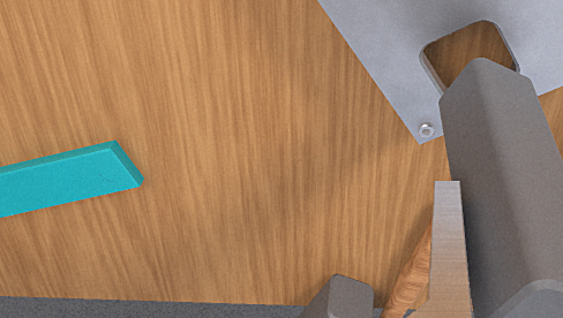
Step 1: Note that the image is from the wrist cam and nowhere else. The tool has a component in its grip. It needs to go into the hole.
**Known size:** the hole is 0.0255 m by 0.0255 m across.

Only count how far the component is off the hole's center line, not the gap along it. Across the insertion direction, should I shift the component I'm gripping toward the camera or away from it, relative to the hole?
I should shift it toward the camera.

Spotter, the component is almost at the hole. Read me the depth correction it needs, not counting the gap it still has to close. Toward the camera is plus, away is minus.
+2.8 mm

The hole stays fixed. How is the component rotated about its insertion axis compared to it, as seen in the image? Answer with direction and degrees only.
counterclockwise 31 degrees

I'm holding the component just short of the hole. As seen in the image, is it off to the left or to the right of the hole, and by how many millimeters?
To the right, 2.6 mm

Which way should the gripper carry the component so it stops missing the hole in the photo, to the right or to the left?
It should carry it to the left.

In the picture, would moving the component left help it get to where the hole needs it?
Yes

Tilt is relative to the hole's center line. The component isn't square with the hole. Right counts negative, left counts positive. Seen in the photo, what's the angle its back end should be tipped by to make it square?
2°

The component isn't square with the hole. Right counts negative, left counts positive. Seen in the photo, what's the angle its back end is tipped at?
-2°

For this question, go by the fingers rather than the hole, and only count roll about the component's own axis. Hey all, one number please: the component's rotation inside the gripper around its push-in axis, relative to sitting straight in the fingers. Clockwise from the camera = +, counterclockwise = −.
31°

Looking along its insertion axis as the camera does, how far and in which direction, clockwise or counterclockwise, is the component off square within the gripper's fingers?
It's 31° clockwise off square in the fingers.

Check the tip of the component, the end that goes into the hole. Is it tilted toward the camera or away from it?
Toward the camera

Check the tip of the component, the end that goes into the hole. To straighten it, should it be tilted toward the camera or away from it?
Away from it

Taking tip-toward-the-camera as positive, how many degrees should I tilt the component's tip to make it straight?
-4 degrees
